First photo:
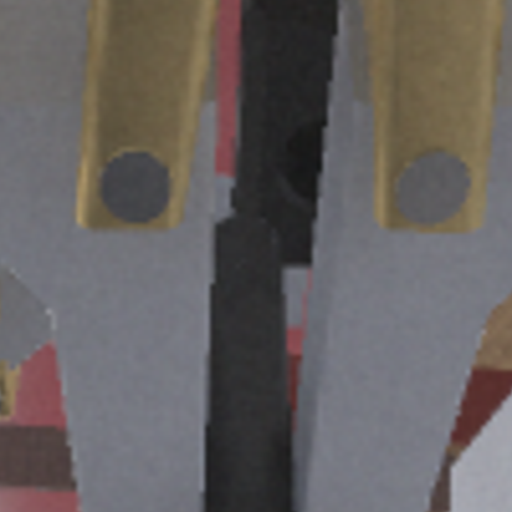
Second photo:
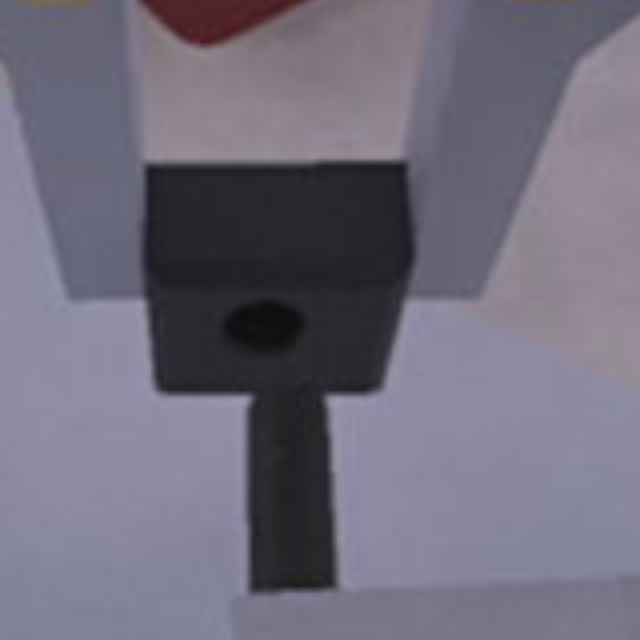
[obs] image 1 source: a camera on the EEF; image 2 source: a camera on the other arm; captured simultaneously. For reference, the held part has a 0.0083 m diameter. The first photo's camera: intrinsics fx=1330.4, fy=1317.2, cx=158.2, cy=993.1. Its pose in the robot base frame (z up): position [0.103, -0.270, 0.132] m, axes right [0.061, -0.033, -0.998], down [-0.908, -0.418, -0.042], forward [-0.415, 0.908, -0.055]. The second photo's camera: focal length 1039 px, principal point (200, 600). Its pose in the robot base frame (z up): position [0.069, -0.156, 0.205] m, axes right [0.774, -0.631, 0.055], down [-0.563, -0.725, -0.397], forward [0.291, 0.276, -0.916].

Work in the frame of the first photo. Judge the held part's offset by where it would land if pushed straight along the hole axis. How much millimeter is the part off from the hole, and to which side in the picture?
9.0 mm to the left

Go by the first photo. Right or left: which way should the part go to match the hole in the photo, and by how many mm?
Right, 9.0 mm

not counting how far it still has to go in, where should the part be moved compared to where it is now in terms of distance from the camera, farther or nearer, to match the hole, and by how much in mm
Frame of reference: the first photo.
farther, 2.7 mm

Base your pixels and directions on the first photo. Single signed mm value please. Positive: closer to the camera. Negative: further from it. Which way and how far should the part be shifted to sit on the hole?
-2.7
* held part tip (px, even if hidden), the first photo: (240, 234)
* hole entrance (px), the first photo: (325, 166)
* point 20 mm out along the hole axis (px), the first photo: (334, 291)
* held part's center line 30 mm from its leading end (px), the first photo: (246, 447)
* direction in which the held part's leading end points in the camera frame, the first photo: [0.01, -0.90, 0.44]
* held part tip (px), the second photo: (286, 382)
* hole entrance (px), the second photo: (264, 330)
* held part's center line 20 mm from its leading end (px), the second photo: (292, 563)
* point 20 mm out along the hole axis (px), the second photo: (267, 484)
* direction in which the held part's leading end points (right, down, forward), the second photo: [0.00, -0.92, 0.40]
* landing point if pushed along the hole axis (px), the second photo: (282, 274)
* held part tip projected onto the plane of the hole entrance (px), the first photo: (238, 151)
